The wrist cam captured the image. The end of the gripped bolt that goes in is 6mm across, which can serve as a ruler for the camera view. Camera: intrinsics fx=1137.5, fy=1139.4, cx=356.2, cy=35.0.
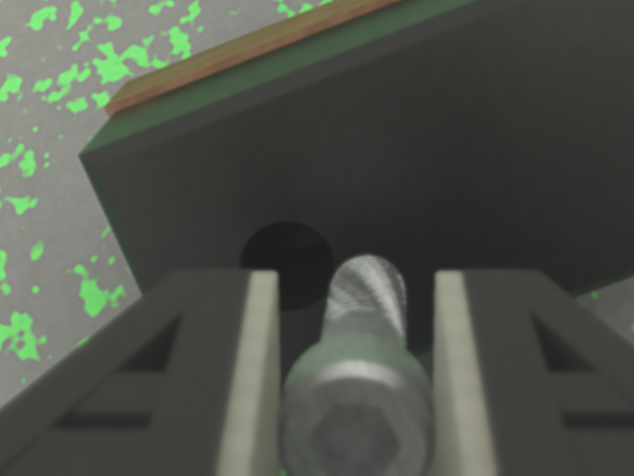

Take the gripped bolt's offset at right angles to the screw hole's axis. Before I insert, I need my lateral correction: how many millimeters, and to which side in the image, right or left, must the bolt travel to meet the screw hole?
6.5 mm, left
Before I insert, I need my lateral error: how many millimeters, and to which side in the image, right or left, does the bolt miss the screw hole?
6.5 mm, right
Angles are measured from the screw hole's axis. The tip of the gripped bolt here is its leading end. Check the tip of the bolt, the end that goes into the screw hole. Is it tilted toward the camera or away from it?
Away from it
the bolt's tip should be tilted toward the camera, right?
yes
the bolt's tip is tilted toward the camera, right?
no
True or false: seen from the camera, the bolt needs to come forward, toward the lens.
True
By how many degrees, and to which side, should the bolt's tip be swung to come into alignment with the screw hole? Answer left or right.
2 degrees, left
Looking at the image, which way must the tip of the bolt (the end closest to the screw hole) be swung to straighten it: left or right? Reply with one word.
left
